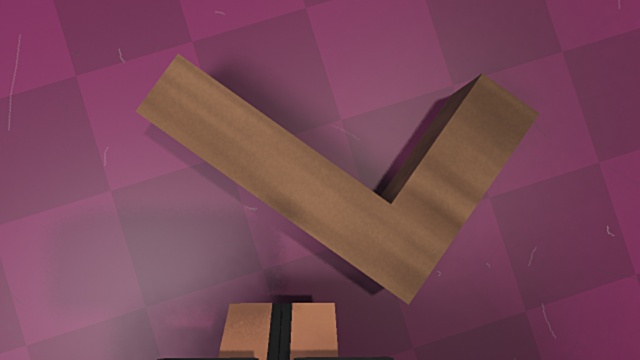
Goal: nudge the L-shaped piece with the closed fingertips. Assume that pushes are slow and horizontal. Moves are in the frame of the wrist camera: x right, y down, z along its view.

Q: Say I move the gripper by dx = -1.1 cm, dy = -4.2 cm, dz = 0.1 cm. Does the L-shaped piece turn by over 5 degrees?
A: Yes.

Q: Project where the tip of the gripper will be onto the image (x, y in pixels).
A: [240, 153]

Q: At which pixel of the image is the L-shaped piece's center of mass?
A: [346, 174]
